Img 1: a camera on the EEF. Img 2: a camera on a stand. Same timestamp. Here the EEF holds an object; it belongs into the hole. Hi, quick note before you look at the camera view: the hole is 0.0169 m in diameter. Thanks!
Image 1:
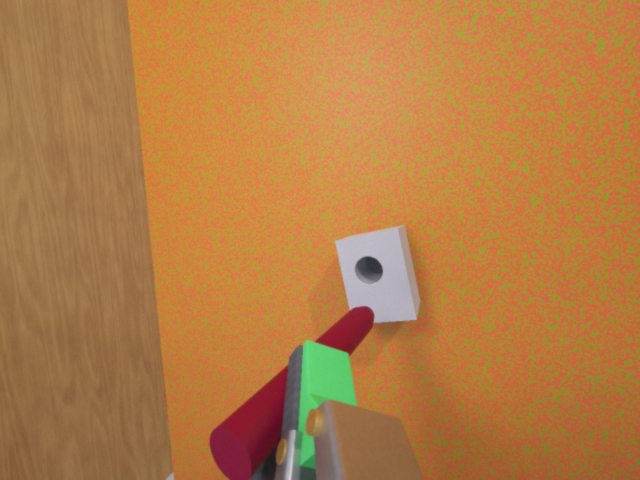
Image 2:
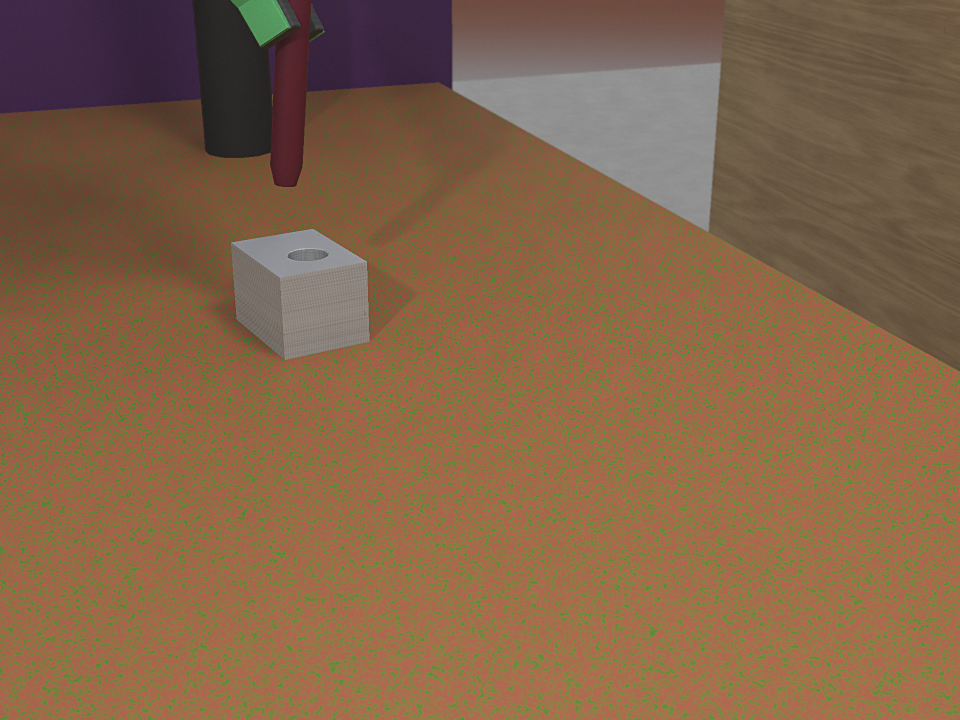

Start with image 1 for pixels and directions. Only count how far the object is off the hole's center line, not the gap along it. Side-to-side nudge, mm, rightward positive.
-5 mm
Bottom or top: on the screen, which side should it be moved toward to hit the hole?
top
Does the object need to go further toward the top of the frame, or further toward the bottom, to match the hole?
Further toward the top
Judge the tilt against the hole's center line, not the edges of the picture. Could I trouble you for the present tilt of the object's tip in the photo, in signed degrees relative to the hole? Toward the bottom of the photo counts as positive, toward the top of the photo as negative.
-2°
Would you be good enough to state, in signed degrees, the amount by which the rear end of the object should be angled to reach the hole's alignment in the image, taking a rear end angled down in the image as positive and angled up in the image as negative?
-2°
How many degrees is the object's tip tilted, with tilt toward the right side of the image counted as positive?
6°
